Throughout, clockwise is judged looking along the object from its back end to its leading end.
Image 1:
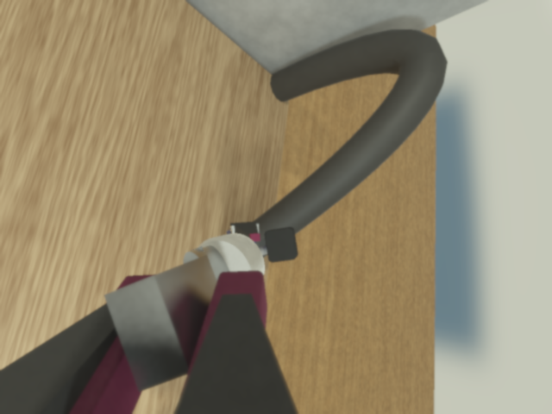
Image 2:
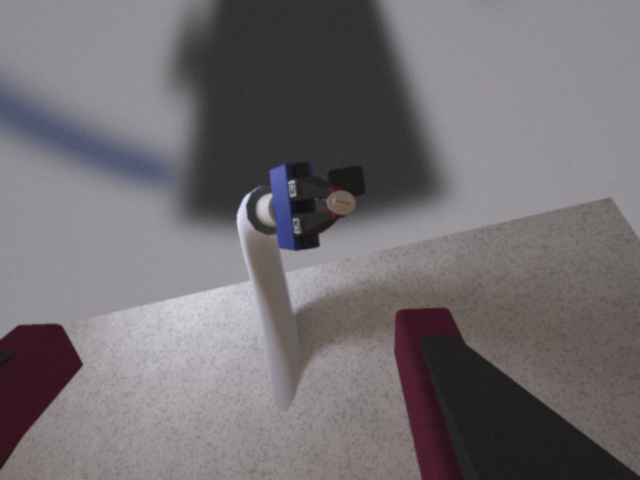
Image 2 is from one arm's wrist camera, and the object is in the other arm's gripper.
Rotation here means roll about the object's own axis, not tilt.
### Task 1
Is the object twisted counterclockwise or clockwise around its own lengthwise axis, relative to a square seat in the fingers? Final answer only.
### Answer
Counterclockwise
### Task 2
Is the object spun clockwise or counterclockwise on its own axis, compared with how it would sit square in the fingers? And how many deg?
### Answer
18° counterclockwise
